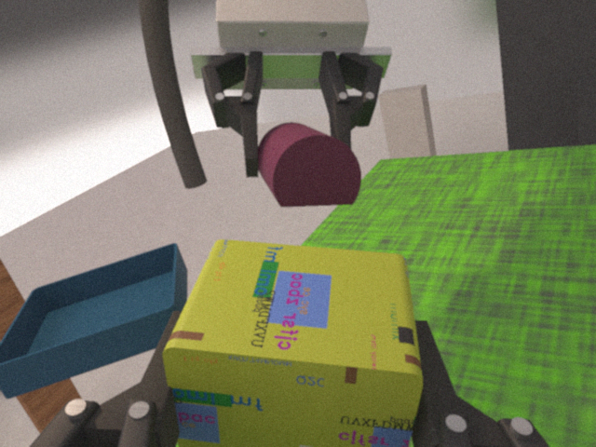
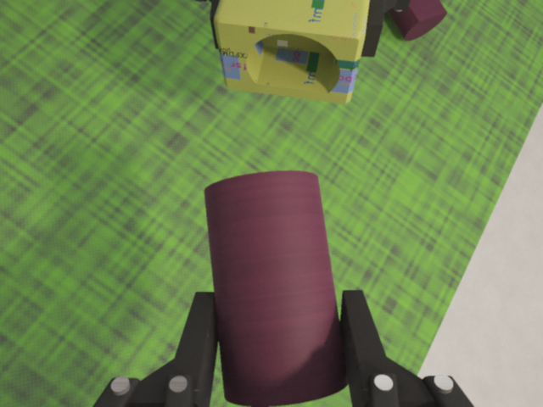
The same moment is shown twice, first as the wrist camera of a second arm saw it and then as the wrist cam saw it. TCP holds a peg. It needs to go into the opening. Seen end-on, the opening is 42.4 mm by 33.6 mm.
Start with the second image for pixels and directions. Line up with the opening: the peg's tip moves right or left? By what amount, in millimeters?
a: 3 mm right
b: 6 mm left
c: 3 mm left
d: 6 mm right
a
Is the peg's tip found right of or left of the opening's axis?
left
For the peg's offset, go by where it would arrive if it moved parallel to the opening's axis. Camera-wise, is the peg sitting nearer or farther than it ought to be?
nearer
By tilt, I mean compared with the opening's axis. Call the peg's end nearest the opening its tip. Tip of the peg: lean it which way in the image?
Right
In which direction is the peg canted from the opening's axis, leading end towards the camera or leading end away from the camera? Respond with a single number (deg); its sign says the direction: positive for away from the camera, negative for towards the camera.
-14
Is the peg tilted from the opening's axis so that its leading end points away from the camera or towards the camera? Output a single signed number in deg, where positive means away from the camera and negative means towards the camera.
-14
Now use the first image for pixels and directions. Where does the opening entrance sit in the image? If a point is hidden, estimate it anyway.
[298, 301]
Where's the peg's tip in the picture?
[317, 180]
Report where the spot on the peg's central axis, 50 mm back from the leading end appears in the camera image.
[296, 162]
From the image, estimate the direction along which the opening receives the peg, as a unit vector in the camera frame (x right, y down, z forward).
[-0.13, 0.51, -0.85]
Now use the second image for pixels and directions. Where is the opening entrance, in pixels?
[292, 70]
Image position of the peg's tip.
[261, 185]
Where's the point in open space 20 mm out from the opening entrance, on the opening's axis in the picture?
[285, 106]
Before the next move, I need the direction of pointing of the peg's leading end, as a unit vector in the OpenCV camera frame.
[-0.12, -0.98, 0.18]
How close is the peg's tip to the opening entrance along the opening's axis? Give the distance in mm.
66 mm
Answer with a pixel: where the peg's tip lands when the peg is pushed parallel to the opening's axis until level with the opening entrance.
[291, 47]
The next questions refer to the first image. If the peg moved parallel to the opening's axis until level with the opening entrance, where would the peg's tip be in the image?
[302, 269]
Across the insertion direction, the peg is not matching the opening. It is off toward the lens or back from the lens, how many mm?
Toward the lens, 14 mm.
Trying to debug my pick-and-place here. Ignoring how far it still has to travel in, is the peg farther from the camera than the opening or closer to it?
Closer
